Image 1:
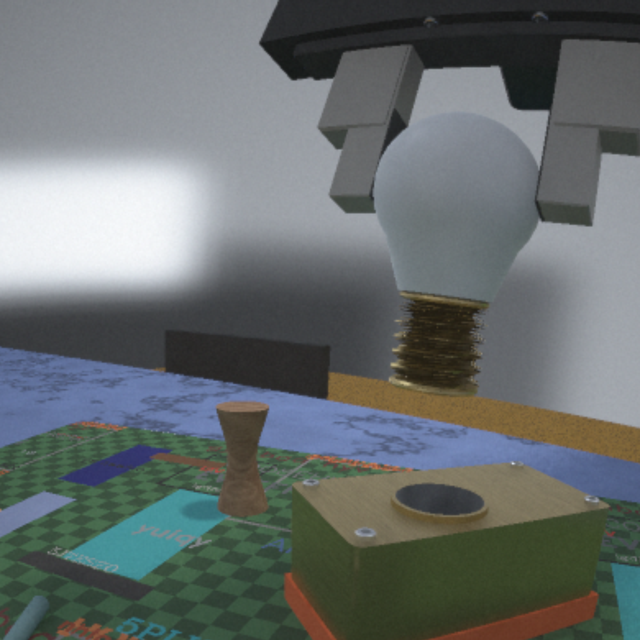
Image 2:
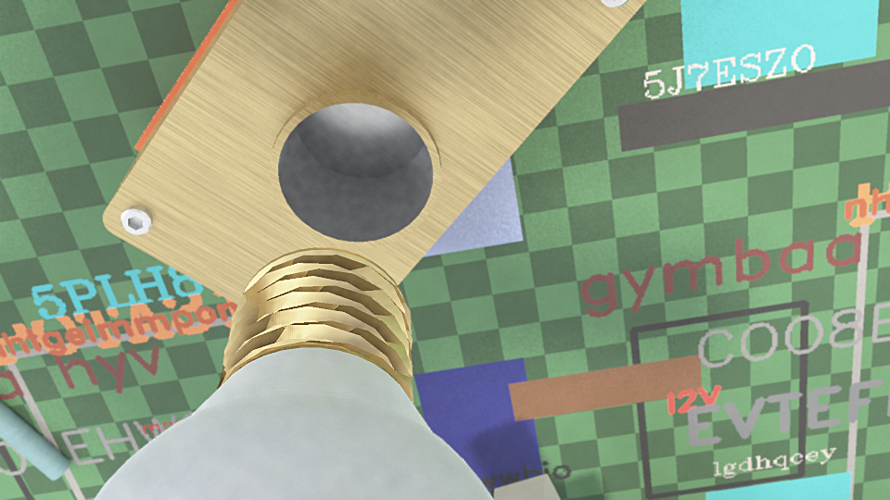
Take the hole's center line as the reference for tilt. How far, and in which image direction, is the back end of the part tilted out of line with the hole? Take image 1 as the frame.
2° to the right
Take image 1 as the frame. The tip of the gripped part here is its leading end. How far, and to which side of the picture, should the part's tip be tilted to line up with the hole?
2° to the right
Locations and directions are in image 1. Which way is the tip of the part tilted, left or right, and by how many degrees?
Left, 2 degrees
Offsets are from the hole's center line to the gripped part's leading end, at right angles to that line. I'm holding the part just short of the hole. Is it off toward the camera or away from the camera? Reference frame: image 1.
It's off toward the camera.
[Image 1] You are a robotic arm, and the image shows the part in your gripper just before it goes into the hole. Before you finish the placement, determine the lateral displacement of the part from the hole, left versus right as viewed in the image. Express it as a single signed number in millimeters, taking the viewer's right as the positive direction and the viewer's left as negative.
-5 mm
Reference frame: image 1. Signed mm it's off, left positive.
5 mm
